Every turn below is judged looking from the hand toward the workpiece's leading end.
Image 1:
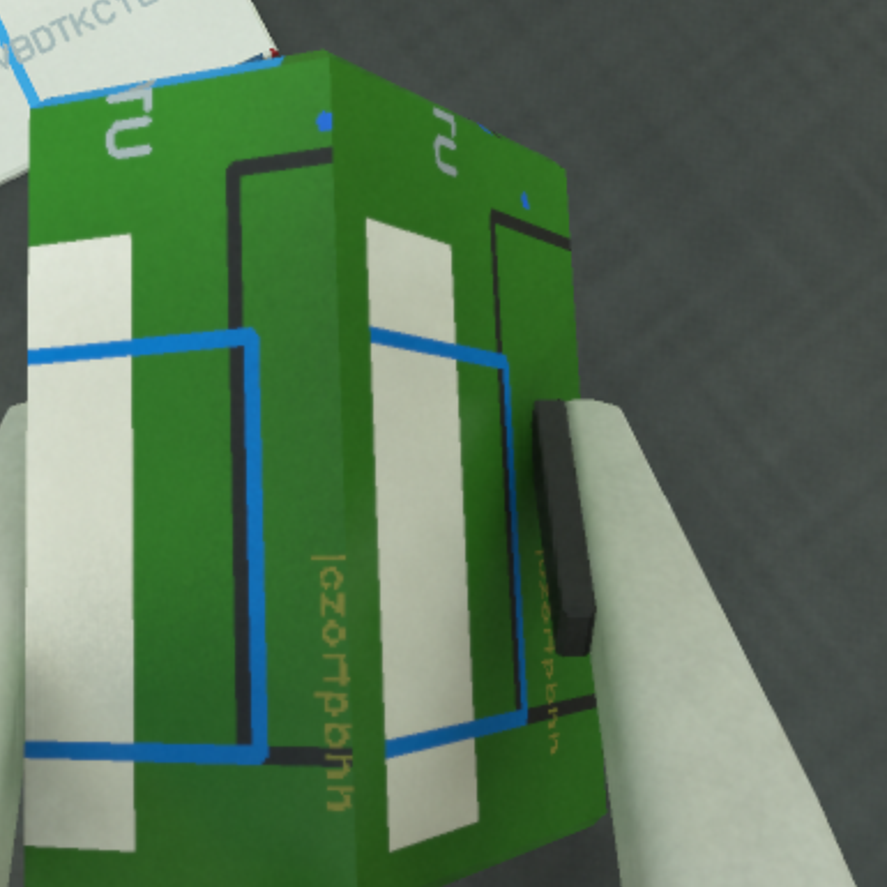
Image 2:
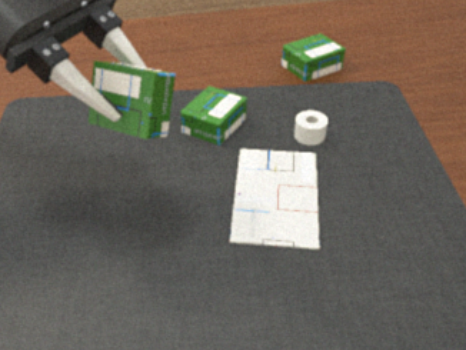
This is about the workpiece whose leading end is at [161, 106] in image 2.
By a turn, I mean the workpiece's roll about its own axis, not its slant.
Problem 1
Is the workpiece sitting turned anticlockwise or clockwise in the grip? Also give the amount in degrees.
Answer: 28.3° anticlockwise
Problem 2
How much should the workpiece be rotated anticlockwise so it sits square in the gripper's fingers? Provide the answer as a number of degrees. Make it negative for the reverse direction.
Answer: -28.3
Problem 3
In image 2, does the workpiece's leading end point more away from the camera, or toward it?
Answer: toward
